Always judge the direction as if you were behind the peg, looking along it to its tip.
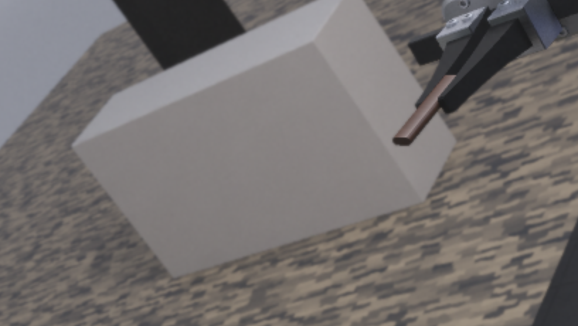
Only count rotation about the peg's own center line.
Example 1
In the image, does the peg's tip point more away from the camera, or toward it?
toward
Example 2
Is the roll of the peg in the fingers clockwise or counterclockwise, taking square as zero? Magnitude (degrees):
17° counterclockwise
